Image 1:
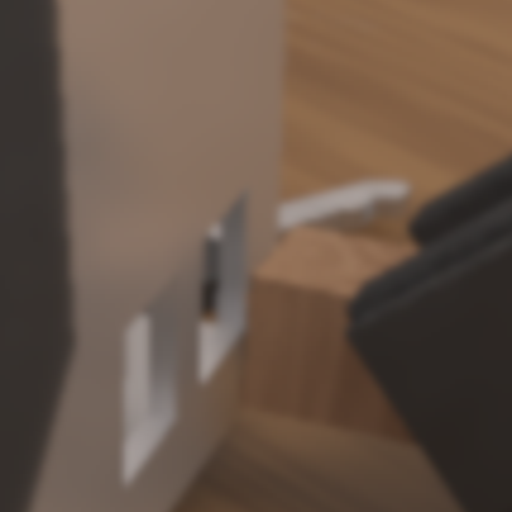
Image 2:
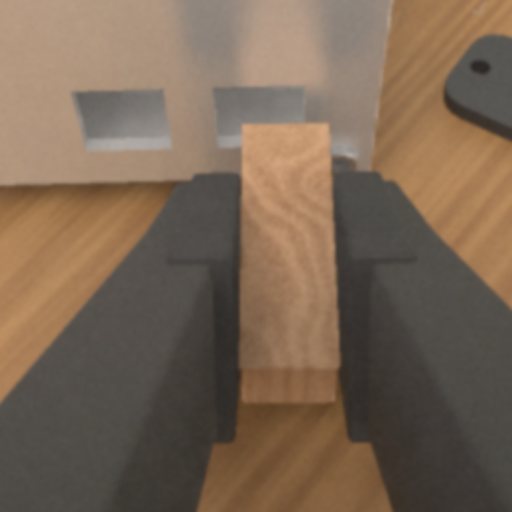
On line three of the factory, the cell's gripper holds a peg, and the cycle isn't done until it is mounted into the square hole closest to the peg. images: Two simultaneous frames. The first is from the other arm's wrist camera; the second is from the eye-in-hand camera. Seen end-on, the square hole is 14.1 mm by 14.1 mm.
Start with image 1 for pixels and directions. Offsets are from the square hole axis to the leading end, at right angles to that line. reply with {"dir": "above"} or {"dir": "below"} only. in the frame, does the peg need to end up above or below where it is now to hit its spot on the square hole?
{"dir": "above"}

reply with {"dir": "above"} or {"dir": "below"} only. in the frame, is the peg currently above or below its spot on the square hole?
{"dir": "below"}

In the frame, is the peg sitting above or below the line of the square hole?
Below

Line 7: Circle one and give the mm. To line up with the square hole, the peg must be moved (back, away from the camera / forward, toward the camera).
Forward, toward the camera, 5 mm

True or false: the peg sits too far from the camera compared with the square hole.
True

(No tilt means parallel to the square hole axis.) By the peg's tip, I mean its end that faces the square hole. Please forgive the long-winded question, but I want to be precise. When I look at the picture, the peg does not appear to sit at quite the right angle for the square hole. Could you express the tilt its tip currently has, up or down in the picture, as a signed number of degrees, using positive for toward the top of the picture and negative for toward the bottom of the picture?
+4°

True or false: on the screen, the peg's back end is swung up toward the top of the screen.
False
